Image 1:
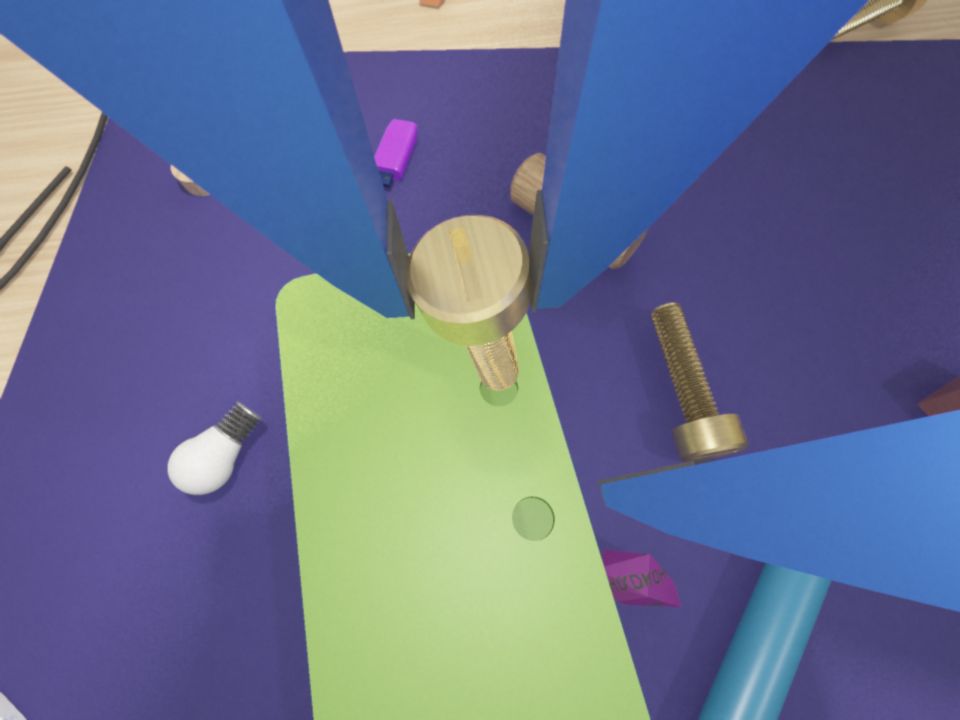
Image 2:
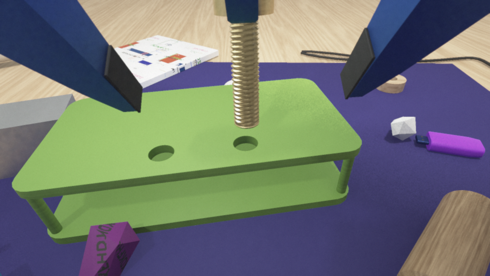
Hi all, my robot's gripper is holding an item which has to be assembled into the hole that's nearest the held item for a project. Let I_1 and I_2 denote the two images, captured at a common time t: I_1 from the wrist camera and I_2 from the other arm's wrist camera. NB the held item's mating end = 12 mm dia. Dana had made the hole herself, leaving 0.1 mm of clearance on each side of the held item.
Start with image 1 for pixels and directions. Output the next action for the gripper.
Tilt the item's top 7 degrees right, pivoting on its tip. Move the item 0.9 mm towards the camera. Then guide it straight in.
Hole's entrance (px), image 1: [498, 387]
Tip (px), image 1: [499, 372]
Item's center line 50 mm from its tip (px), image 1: [472, 285]
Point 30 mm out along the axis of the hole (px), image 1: [500, 350]
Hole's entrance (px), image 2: [245, 143]
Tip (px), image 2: [246, 123]
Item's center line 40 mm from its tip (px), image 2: [244, 31]
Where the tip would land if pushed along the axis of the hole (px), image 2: [247, 143]
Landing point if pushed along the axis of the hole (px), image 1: [498, 385]
